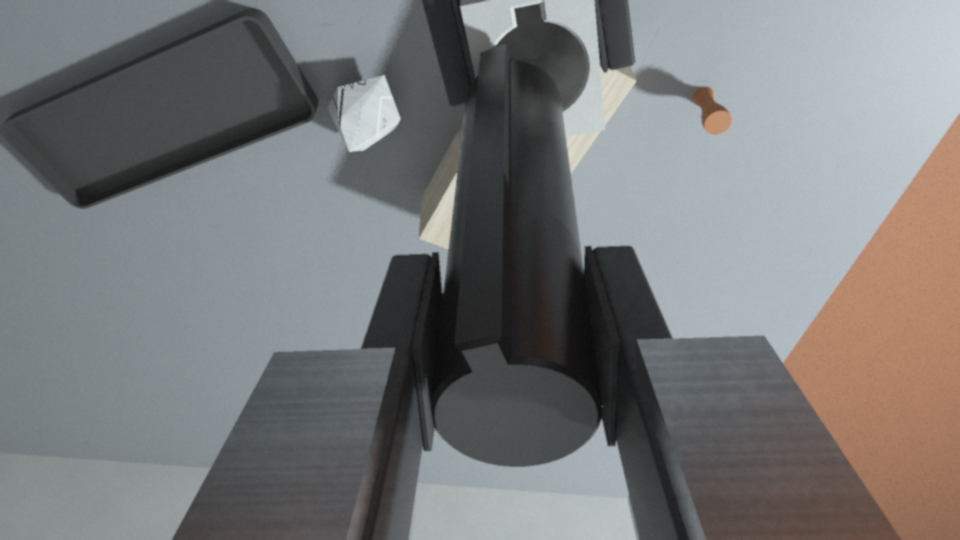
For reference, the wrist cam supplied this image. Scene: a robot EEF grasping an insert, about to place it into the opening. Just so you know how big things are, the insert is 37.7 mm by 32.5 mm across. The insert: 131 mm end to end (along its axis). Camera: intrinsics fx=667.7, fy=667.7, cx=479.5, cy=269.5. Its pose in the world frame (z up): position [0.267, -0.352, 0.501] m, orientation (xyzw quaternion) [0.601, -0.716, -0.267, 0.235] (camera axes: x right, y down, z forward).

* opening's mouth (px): (537, 72)
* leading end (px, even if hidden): (512, 106)
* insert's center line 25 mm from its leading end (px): (513, 142)
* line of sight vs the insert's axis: 25.8 degrees
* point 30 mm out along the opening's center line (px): (545, 112)
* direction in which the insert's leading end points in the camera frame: [0.03, -0.64, 0.77]
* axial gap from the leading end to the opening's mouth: 0.0024 m
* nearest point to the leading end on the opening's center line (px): (537, 74)
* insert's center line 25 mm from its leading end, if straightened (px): (517, 141)
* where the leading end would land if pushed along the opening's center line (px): (512, 102)
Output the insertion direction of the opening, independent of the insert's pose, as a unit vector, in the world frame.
[-0.05, 0.01, -1.00]
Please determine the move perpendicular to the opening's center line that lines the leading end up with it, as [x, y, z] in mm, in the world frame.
[9.4, -9.6, -0.5]
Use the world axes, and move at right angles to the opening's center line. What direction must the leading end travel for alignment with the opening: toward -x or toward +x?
+x
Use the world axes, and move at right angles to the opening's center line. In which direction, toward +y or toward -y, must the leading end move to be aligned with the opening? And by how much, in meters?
0.0096 m -y
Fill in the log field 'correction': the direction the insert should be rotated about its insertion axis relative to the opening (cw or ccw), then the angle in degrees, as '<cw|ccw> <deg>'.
cw 8.2
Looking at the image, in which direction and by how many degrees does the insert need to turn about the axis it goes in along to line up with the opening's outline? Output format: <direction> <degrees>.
clockwise 8.2
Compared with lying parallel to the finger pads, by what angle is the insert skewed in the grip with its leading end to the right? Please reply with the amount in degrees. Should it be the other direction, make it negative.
1.3
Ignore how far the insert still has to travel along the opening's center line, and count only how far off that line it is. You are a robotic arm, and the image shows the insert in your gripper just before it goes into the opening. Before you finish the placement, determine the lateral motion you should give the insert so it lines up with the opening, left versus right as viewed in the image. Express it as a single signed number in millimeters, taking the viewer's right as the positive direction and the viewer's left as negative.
+9.8 mm
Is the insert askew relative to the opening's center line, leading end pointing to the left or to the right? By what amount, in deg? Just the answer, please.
2.8 degrees right
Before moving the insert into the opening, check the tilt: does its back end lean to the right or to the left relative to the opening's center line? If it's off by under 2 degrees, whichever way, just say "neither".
left
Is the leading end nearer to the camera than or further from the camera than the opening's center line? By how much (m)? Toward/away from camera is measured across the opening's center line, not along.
0.0092 m further
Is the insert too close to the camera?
No.
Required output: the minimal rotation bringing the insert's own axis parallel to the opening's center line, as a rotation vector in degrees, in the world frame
[3, 0, 0]
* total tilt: 2.8 degrees
